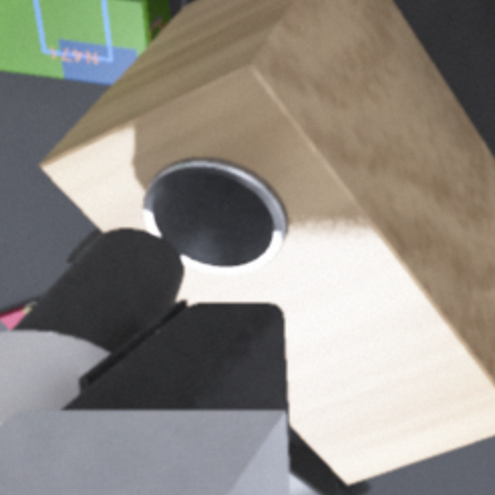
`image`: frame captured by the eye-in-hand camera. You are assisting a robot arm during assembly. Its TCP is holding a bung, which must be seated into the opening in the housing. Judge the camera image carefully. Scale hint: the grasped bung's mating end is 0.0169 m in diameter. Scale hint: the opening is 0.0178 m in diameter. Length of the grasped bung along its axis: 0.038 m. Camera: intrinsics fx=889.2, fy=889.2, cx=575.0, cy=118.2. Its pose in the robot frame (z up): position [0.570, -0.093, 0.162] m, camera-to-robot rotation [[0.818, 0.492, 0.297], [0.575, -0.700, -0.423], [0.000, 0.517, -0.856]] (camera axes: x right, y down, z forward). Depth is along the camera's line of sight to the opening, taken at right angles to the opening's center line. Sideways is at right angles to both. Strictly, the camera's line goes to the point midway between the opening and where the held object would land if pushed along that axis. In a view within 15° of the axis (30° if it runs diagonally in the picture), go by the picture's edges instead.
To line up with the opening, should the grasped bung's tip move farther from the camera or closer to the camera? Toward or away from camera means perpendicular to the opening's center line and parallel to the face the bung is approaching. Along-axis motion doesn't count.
closer
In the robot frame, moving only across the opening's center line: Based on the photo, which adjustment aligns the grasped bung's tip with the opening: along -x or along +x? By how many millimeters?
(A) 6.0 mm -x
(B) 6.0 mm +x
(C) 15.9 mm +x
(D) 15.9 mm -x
B
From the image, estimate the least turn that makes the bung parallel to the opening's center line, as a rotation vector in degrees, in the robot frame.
[1, -1, 0]
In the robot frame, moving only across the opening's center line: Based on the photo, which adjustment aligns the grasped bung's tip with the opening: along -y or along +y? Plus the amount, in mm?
+y, 5.2 mm
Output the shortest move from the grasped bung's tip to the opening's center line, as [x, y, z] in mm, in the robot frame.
[6.0, 5.2, 0.0]
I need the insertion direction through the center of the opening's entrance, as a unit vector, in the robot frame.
[0.00, 0.00, -1.00]
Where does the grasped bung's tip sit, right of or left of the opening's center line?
left
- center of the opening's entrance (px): [213, 222]
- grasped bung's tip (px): [137, 264]
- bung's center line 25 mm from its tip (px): [52, 406]
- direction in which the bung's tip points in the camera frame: [-0.03, -0.52, 0.86]
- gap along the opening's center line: 8.4 mm
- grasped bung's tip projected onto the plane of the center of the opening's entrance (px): [161, 226]
